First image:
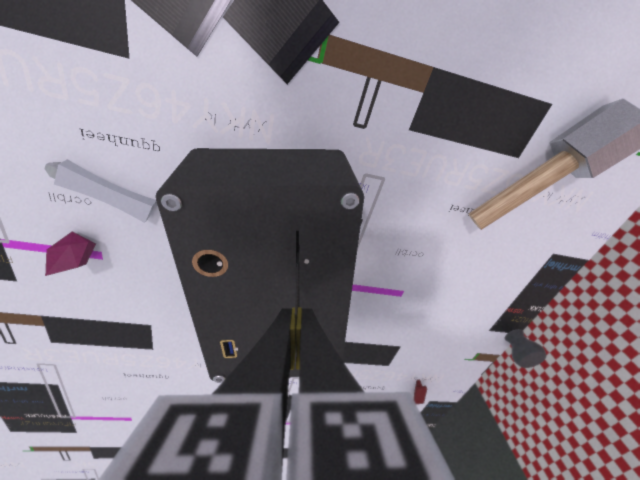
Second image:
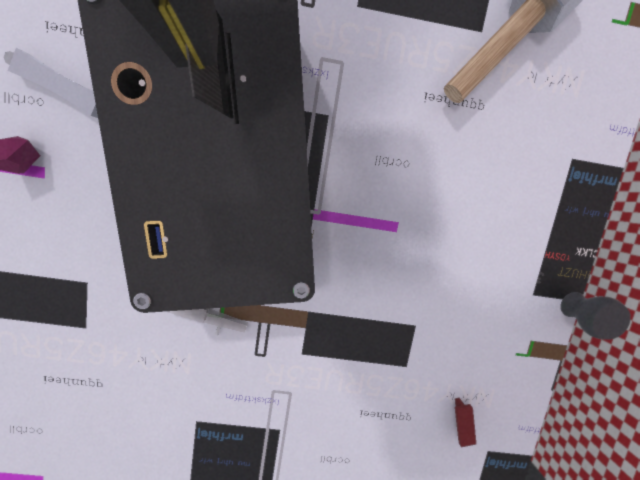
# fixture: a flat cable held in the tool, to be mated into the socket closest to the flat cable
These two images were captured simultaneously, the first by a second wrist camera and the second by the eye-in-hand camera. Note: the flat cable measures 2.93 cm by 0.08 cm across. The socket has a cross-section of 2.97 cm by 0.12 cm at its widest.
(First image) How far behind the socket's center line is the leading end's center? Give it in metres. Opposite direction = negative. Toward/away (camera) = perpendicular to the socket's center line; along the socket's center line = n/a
0.0001

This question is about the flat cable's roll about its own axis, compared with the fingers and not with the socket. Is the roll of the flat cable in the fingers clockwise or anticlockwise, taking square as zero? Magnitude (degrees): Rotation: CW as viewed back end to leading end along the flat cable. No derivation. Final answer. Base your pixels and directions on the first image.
0°

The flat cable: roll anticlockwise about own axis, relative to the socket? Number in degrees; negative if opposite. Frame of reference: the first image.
0

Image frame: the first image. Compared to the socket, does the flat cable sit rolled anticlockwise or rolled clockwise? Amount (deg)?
0°

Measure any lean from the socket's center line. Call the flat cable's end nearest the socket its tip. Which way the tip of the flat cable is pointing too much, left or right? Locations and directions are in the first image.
It points too much to the right.

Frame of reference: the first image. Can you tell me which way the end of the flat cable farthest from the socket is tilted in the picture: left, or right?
Left

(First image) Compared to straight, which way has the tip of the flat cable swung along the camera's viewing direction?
Toward the camera
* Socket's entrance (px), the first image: [297, 261]
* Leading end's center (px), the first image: [298, 274]
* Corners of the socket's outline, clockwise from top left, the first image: [295, 231], [299, 231], [299, 287], [296, 287]
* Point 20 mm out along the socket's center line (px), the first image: [299, 296]
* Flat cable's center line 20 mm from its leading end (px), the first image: [297, 316]
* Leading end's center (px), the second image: [226, 70]
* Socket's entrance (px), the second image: [232, 79]
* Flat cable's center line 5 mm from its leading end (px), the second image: [221, 65]
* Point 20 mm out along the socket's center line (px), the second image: [215, 54]
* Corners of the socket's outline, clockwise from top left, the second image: [226, 32], [230, 32], [238, 123], [235, 123]
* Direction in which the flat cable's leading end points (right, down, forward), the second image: [0.01, -0.23, 0.97]
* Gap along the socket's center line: 0.0083 m
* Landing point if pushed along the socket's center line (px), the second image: [233, 79]
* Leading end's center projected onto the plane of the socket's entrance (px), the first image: [297, 261]

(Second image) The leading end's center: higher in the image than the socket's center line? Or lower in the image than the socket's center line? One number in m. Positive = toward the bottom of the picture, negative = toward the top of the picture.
0.0001
